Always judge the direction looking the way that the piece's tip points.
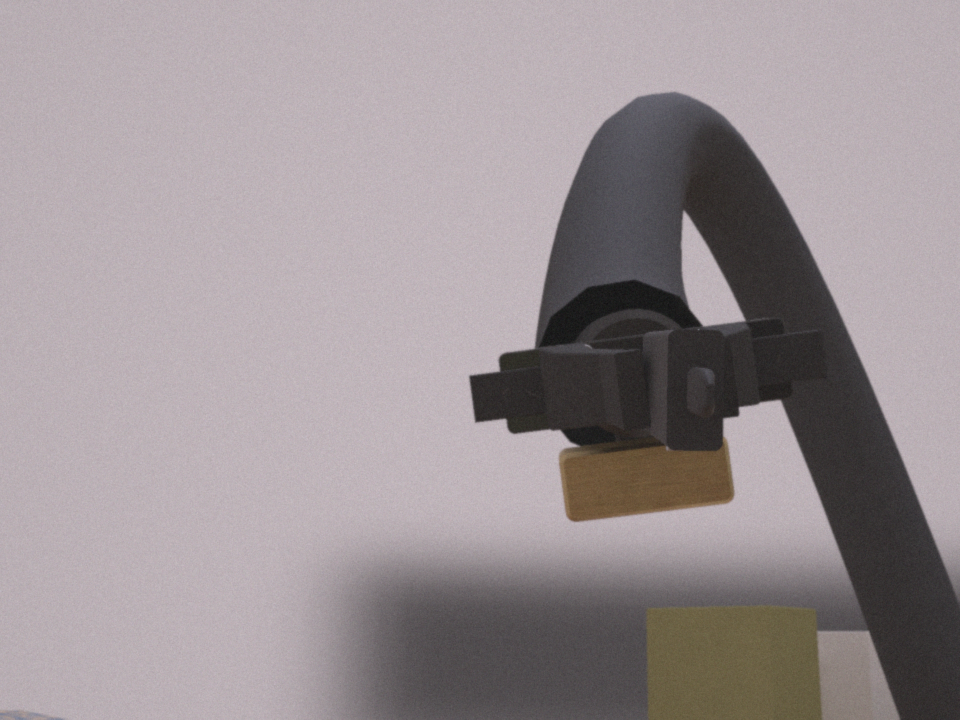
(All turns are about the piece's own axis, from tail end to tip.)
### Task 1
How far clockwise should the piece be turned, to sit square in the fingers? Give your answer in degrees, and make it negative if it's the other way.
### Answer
8
